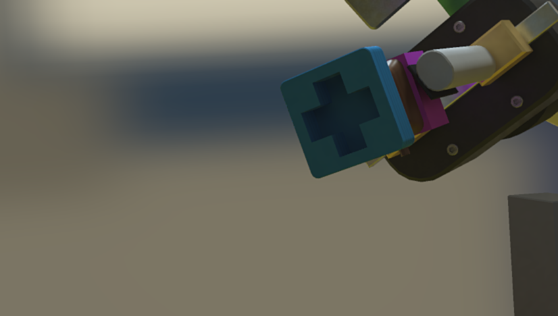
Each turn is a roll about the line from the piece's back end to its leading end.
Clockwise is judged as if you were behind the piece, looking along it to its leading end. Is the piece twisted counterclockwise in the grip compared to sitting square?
Yes
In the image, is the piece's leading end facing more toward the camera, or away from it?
Toward
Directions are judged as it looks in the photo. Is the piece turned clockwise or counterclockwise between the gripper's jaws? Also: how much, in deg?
Clockwise, 17 degrees
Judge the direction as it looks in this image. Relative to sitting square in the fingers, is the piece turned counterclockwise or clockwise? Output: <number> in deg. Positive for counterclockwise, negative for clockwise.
-17
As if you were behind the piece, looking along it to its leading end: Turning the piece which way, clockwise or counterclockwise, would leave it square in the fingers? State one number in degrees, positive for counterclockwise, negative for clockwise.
-17
